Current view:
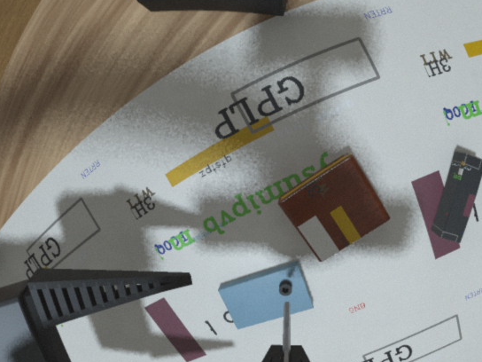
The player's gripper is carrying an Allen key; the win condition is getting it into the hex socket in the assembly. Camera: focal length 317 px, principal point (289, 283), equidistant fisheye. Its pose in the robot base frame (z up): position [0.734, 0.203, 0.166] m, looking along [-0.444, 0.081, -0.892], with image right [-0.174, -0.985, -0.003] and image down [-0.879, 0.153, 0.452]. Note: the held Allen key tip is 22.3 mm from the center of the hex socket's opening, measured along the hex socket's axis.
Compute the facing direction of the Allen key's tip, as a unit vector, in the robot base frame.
[0.00, 0.00, -1.00]
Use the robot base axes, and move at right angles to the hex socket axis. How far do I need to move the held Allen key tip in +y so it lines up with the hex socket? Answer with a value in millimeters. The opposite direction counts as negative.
1.7
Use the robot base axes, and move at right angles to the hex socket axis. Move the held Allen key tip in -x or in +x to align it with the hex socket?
-x
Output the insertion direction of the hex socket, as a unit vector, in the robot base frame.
[0.00, 0.00, -1.00]
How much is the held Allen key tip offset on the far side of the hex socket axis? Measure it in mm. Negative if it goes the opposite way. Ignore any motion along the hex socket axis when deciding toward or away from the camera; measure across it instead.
-2.8
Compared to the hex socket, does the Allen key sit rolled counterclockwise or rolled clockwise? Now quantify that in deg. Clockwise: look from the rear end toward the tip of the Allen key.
Can't tell exactly from this view: probably between 28° clockwise and 18° counterclockwise. I'd look again from closer, or from another side.
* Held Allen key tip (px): (287, 304)
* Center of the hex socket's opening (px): (285, 290)
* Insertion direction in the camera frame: [0.00, -0.45, 0.89]
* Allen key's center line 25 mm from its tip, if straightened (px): (286, 328)
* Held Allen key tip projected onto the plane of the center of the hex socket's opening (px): (287, 286)
